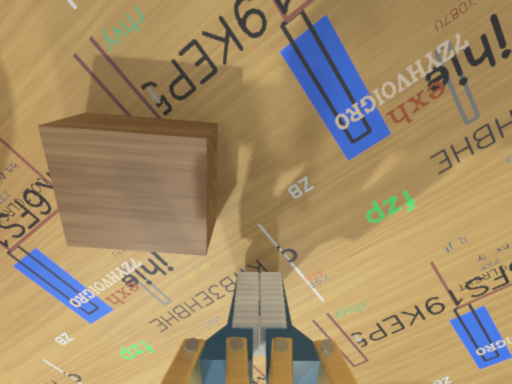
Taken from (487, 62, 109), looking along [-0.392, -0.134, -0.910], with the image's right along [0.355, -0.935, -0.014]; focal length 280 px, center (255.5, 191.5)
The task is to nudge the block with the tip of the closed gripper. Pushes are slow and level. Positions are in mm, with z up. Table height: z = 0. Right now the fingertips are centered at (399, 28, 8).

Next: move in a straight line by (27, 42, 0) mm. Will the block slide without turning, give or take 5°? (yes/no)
no
